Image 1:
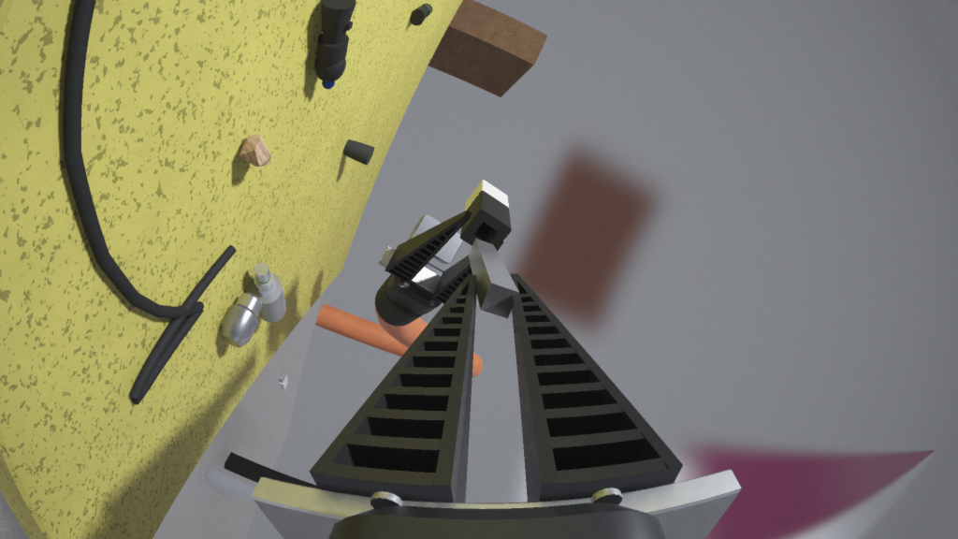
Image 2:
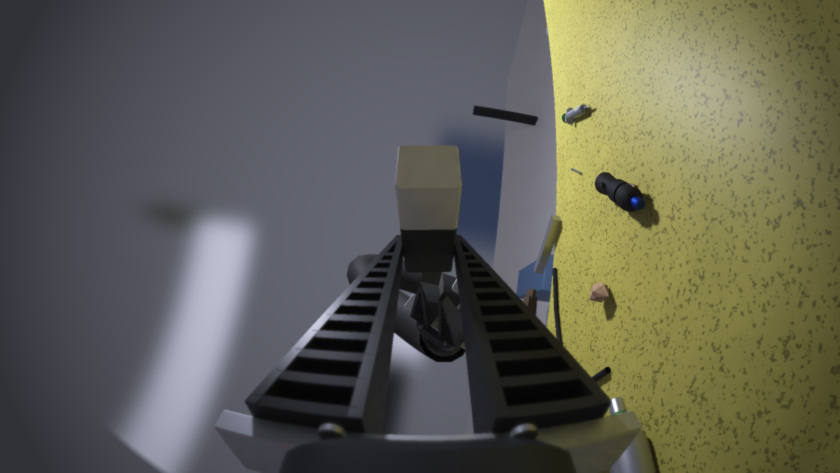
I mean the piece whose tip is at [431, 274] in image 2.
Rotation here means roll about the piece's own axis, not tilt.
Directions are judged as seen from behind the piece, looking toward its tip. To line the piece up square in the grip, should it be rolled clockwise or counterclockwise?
counterclockwise

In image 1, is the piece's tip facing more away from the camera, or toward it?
away
